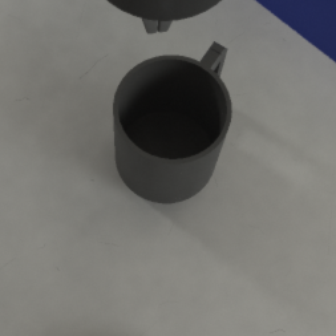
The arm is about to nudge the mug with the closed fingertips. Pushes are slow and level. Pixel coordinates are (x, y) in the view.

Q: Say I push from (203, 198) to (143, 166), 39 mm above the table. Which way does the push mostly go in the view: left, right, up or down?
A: left

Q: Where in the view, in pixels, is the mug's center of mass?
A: (172, 130)

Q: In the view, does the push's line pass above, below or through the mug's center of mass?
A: Below it

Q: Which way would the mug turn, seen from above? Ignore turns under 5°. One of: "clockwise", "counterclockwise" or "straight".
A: clockwise
